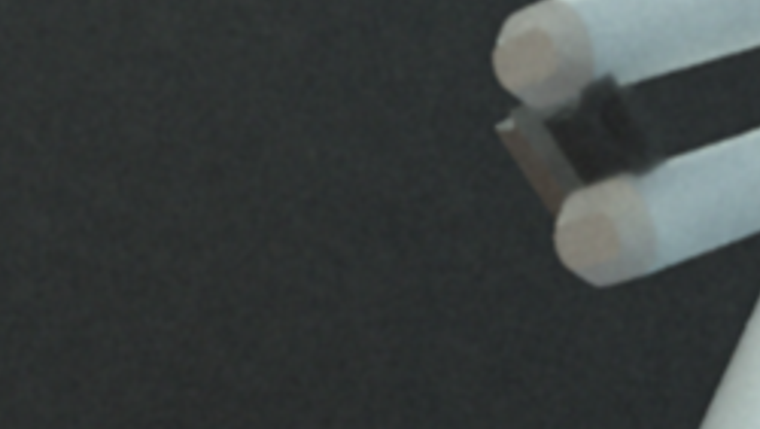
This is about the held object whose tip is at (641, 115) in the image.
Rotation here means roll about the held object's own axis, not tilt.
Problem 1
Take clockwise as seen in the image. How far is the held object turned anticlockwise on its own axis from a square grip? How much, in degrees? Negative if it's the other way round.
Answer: 14
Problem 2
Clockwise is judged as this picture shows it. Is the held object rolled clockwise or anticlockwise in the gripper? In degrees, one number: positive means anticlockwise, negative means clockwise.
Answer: 14
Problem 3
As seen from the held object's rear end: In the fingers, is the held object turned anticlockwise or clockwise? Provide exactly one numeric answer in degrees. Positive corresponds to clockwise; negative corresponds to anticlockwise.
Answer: 14
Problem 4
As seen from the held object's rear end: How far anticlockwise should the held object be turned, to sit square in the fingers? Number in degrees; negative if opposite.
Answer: 14
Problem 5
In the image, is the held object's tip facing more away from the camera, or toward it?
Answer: toward
